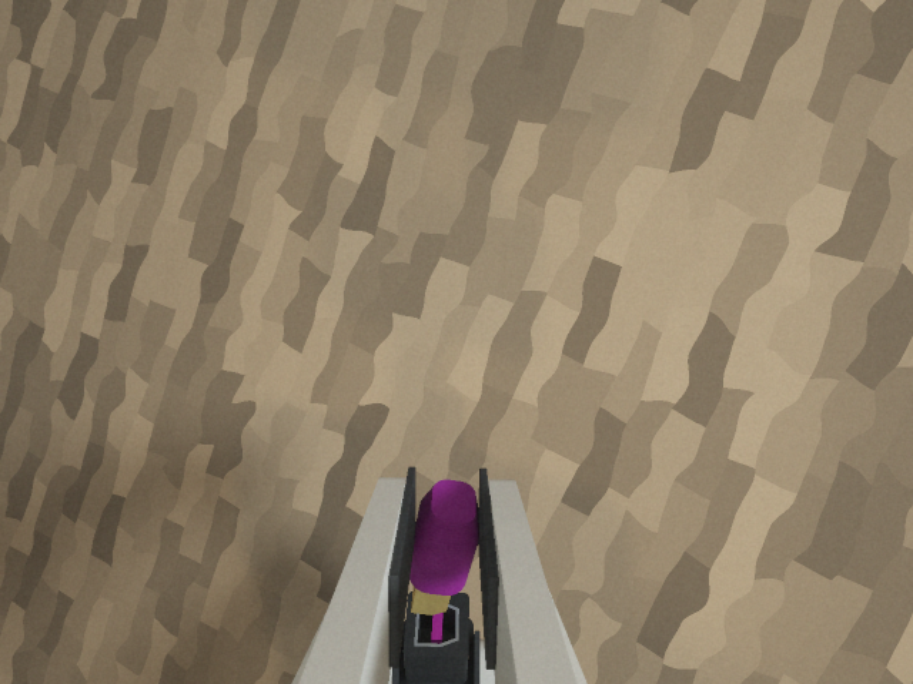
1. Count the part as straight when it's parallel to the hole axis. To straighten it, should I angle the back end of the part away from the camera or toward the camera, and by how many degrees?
Toward the camera, 3 degrees
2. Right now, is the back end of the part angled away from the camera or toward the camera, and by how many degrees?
Away from the camera, 3 degrees
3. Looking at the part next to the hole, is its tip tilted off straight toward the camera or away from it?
Its tip is tilted off toward the camera.
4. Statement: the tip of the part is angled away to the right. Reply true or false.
false
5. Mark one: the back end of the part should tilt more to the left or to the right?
left
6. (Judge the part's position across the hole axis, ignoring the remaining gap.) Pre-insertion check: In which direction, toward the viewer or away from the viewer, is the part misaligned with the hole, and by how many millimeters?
Away from the viewer, 1 mm
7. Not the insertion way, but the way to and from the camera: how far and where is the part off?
1 mm too far from the camera
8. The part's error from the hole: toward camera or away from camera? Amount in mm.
Away from camera, 1 mm.
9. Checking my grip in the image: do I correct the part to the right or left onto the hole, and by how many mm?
Right, 2 mm
